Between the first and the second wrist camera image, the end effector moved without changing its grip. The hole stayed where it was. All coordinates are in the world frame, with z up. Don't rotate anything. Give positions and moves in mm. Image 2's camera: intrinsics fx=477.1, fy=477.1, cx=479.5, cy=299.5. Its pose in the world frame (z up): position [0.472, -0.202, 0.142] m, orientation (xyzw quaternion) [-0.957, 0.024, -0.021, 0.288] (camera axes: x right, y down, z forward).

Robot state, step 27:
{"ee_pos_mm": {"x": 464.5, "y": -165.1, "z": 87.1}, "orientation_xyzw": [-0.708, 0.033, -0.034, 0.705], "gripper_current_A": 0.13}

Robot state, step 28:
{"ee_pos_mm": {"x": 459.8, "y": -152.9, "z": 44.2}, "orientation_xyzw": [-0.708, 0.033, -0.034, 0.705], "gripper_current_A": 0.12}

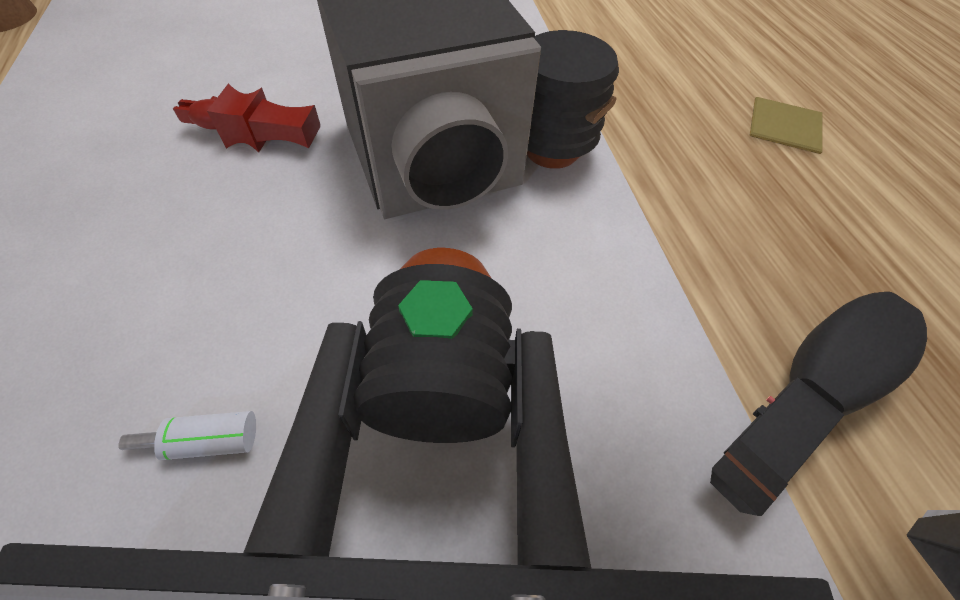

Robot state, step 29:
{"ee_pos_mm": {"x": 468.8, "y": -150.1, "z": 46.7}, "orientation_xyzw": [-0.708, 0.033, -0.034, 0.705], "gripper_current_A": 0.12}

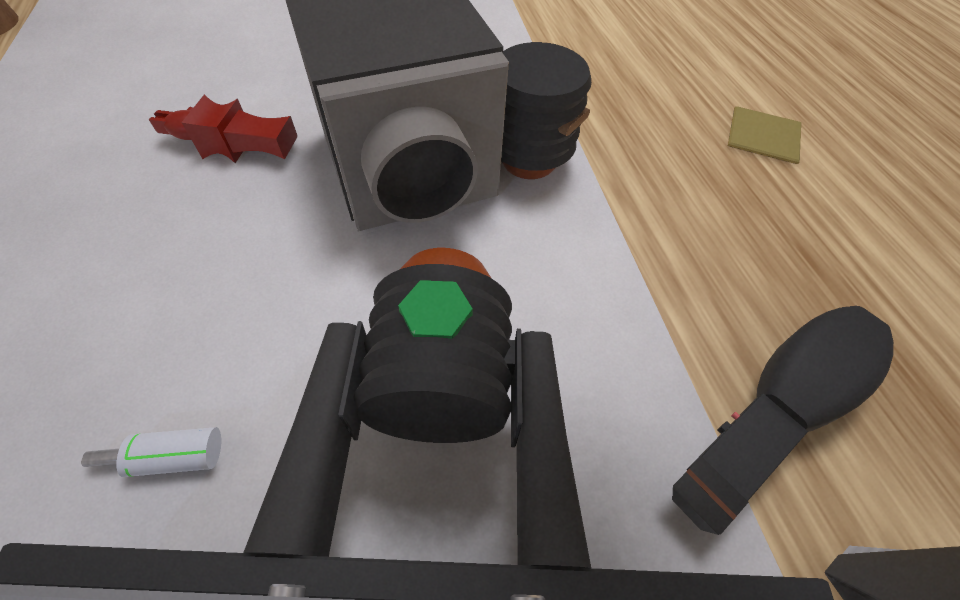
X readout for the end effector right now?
468.8 mm
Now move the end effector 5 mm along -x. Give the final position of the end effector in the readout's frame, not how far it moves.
{"x": 463.8, "y": -150.1, "z": 46.7}
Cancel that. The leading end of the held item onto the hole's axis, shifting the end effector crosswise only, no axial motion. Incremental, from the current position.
{"x": 4.7, "y": 1.5, "z": 0.7}
